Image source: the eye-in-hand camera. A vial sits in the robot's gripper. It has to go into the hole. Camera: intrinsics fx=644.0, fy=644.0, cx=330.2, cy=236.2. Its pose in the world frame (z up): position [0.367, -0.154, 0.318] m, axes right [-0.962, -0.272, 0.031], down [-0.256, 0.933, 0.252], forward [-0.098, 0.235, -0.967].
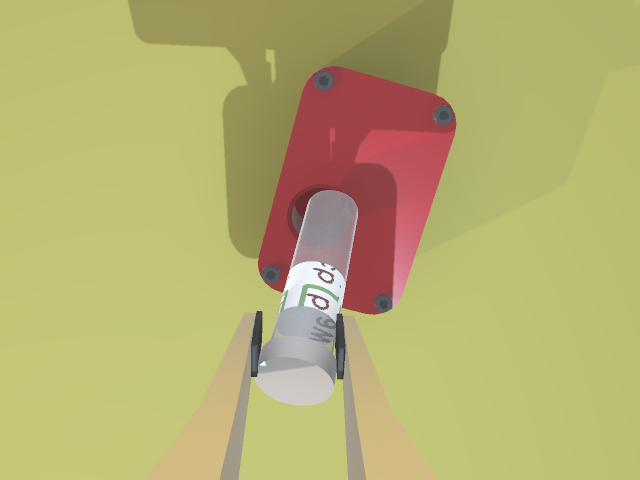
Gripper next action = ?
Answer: Swing the vial's rear end 9.9° right and 27.3° up in the image, pivoting on its leading end. Shift the vial 4 mm left and 4 mm down in the image. Then slide it straight in.

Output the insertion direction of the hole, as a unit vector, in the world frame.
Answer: [0.00, 0.00, -1.00]

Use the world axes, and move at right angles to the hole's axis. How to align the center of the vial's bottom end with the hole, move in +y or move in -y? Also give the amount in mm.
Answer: +y, 5 mm

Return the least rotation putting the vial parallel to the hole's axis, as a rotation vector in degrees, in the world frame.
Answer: [29, -2, 0]

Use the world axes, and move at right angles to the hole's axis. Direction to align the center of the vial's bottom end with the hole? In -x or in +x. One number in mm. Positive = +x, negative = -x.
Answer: 2

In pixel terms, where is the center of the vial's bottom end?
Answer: (333, 208)

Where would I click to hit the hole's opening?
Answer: (320, 217)

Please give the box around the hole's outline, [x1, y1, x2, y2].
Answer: [292, 188, 349, 245]

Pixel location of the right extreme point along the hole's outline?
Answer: (349, 217)

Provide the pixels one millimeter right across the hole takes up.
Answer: 3.1

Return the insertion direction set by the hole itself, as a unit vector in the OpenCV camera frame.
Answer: [-0.03, -0.25, 0.97]

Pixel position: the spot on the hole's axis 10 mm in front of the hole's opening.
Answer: (321, 224)

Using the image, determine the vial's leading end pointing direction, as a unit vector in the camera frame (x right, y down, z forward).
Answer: [0.15, -0.67, 0.73]

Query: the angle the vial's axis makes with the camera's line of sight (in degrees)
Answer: 40.4°

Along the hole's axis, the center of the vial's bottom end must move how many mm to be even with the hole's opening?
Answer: Hard to tell from nearly end-on: probably 2 to 24 mm. A side view would help.

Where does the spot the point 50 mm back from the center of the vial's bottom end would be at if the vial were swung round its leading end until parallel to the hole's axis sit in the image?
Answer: (340, 252)

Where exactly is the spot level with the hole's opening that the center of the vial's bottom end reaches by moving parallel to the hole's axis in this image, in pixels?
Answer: (332, 204)
